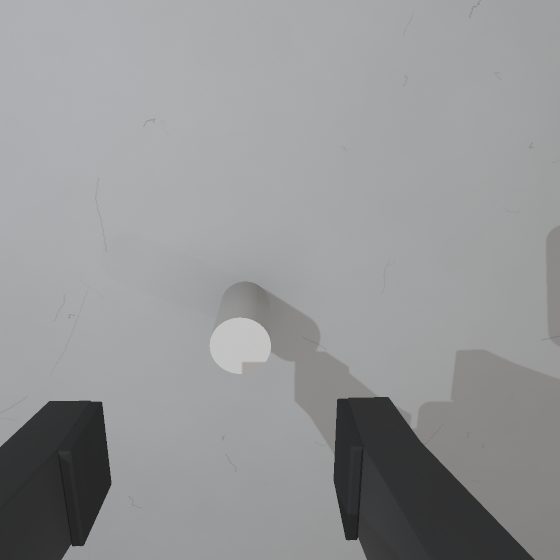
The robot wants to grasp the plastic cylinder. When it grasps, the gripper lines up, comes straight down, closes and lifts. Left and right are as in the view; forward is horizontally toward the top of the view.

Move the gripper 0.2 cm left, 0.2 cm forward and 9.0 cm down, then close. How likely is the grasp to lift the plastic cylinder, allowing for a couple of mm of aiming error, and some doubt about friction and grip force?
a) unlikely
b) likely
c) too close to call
c
